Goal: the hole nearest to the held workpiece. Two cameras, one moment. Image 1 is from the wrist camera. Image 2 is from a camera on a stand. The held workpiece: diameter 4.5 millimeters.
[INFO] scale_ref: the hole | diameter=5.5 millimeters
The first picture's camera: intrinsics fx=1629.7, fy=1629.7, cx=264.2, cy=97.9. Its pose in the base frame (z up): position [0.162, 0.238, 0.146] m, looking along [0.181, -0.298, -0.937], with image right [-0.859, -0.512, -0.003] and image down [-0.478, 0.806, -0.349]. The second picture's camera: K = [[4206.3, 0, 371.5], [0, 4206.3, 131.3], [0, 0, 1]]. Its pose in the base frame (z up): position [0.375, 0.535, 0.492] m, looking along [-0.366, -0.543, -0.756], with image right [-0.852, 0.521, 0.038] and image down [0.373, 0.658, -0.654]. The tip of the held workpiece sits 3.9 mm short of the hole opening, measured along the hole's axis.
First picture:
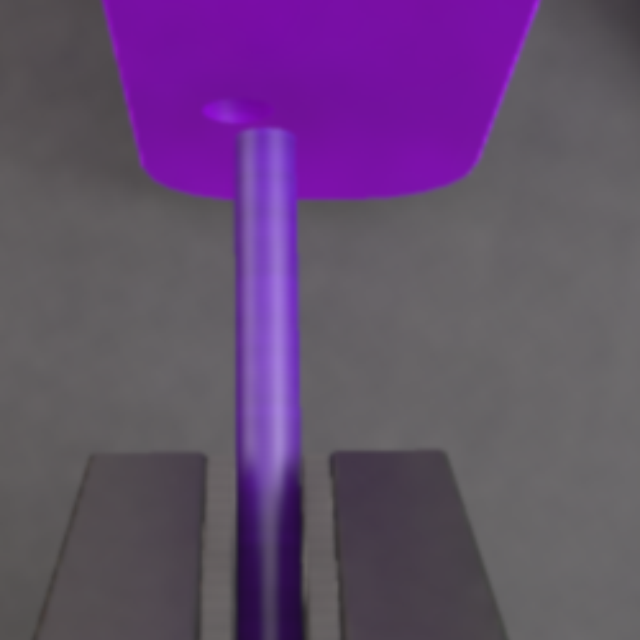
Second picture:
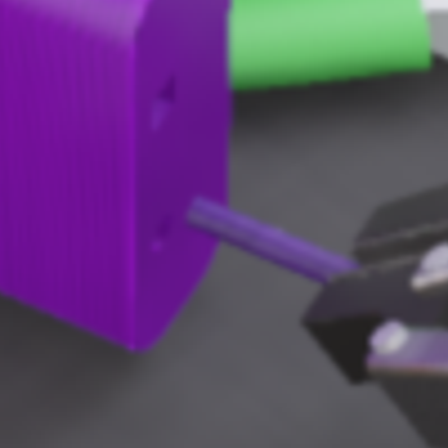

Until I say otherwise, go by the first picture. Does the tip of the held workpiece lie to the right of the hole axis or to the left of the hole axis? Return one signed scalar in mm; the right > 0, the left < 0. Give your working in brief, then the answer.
Tip at (265, 138), hole at (238, 110)
Gap along the axis ≈ 3.9 mm
Pushed straight in, it lands at (264, 88)
Its miss has a component of 26.2 px to the right
Scale that way ≈ 13.13 px/mm
Offset = 26.2 / 13.13 = 2.0 mm
Answer: 2.0
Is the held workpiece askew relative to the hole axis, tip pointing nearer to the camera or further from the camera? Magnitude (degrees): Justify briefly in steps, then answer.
Tip at (265, 138)
30 mm back along its center line: (269, 558)
If it were straight, that would be at (269, 558)
The difference has a component of 0.0 px nearer to the camera
At about 1.26 px/mm, that's 0.0 / 1.26 = 0.0 mm
Its back end leans asin(0.0 / 30) = 0° that way
Answer: 0°
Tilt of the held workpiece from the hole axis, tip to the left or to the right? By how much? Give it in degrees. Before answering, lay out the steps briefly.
Tip at (265, 138)
30 mm back along its center line: (269, 558)
If it were straight, that would be at (269, 558)
The difference has a component of 0.0 px to the left
At about 14.81 px/mm, that's 0.0 / 14.81 = 0.0 mm
Its back end leans asin(0.0 / 30) = 0° that way
Answer: 0°
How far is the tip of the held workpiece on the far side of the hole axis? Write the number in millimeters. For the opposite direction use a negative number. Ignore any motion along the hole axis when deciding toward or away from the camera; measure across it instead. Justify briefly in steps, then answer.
The first picture: tip at (265, 138), hole at (238, 110)
The second picture: tip at (194, 211), hole at (162, 232)
Let g be the gap along the axis, d the offset away from the first picture's camera, and s the offset to the right in the first picture
s ≈ 2.0 mm
In the first picture it looks 2.1 mm out along the axis: 0.94 g + 0.34 d = 2.1
In the second picture it looks -4.4 mm across the axis (down is positive): 0.59 d - 0.81 s = -4.4
Solving: g = 3.9 mm, d = -4.7 mm
Answer: -4.7
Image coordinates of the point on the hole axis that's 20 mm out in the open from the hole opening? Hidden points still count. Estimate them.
(239, 367)
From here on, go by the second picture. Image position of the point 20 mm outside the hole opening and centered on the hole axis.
(286, 285)
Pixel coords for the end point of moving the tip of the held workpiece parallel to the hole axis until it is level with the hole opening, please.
(169, 201)
